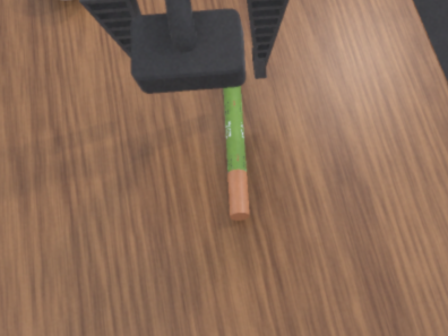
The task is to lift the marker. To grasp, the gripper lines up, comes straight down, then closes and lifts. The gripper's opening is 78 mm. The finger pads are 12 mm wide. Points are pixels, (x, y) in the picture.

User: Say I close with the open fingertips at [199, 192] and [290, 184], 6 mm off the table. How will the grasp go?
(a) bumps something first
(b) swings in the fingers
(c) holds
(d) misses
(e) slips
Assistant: c
